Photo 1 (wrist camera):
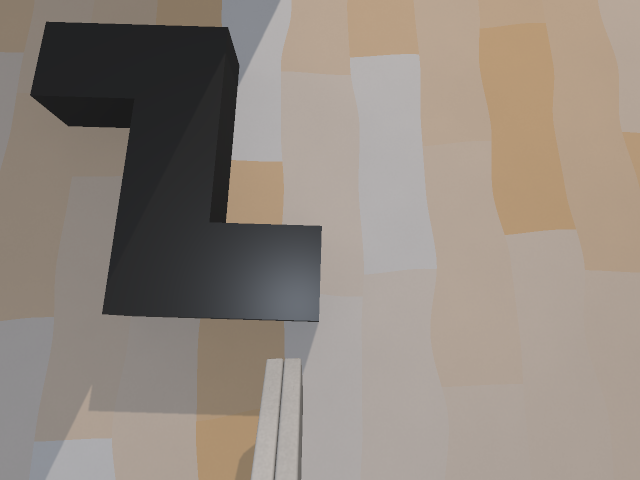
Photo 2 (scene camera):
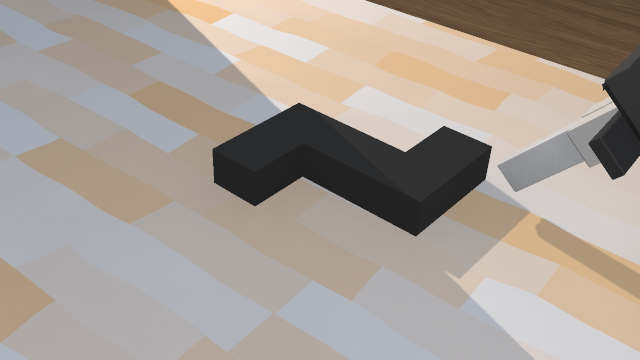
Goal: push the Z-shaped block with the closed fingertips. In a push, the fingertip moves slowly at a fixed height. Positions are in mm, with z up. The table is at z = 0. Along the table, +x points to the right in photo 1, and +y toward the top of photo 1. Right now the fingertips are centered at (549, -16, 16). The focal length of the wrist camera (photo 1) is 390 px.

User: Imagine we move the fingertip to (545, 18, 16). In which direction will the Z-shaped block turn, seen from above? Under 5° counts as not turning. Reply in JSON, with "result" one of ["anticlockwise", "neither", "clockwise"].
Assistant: {"result": "anticlockwise"}

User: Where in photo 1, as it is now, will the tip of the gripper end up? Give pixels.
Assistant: (275, 264)

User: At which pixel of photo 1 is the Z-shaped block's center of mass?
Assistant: (181, 170)

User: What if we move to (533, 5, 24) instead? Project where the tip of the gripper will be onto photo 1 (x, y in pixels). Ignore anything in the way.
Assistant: (229, 302)
